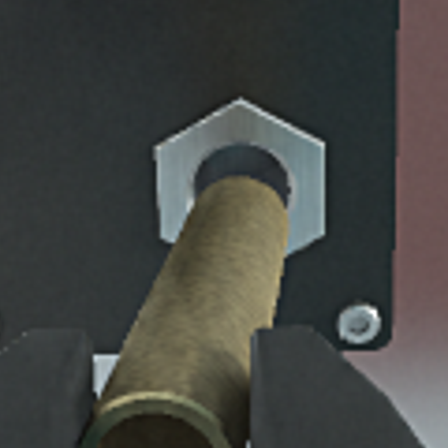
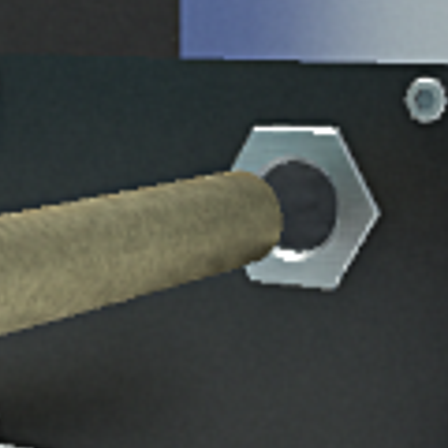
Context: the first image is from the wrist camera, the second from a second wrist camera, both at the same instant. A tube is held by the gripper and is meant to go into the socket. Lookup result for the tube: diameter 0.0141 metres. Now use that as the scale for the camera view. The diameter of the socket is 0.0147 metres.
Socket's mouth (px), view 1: (241, 192)
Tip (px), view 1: (238, 226)
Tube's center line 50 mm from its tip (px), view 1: (201, 336)
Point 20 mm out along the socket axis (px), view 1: (240, 245)
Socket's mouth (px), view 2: (292, 207)
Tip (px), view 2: (242, 217)
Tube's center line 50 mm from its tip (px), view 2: (5, 273)
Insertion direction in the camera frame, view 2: [0.36, 0.02, 0.93]
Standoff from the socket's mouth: 0.0156 m
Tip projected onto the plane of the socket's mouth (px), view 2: (286, 208)
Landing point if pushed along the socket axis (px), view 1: (239, 186)

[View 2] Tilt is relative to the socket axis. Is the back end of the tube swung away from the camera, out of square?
Yes

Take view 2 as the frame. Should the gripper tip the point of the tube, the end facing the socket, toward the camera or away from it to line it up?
Away from it

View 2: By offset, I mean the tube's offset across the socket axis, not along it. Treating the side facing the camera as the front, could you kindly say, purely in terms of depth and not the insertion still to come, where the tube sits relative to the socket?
Behind it

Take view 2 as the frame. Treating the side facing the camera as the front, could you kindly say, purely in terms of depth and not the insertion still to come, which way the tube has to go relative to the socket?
Toward the front

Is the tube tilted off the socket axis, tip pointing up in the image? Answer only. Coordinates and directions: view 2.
Yes

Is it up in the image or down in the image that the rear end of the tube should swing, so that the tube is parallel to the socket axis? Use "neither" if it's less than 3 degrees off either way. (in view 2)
neither
